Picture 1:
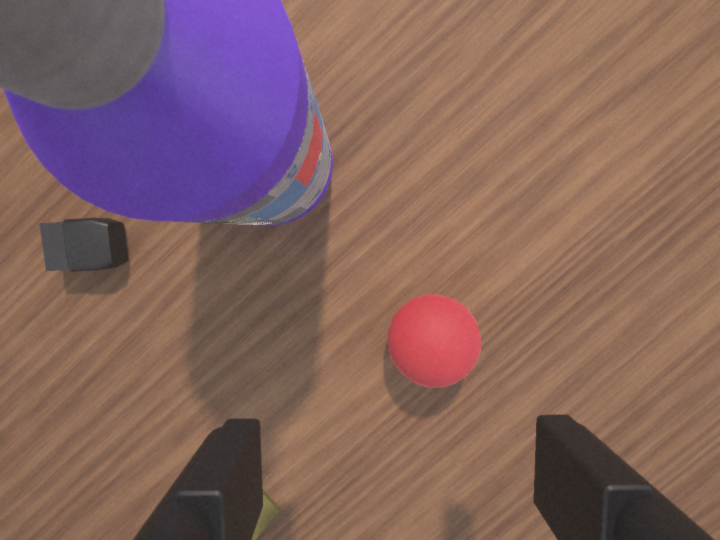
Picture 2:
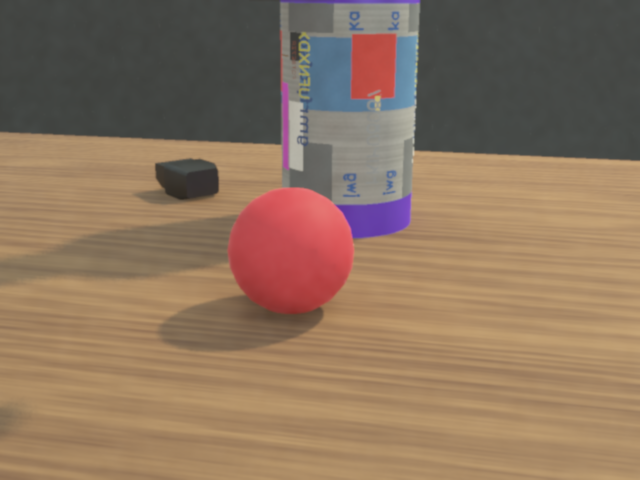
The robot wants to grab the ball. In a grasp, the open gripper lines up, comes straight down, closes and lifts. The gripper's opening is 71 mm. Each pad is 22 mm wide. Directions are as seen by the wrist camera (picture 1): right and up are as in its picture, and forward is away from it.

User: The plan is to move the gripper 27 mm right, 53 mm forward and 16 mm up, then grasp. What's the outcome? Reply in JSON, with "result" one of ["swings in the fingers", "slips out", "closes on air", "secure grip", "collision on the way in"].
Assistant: {"result": "closes on air"}

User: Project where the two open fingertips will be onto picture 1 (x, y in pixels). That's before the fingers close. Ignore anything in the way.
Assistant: (364, 359) and (545, 356)

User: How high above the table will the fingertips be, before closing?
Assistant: 45 mm

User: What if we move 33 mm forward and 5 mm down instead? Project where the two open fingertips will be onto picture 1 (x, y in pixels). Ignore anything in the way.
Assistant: (285, 431) and (493, 428)

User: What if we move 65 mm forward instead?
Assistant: (299, 390) and (468, 388)

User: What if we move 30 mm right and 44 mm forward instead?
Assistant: (371, 406) and (562, 404)

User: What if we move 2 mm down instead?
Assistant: (262, 471) and (534, 467)

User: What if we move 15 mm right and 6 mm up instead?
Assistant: (319, 439) and (591, 436)

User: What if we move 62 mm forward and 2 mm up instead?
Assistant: (297, 388) and (469, 385)

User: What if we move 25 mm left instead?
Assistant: (165, 463) and (438, 459)

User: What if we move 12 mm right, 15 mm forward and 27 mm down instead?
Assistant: (313, 530) and (551, 526)
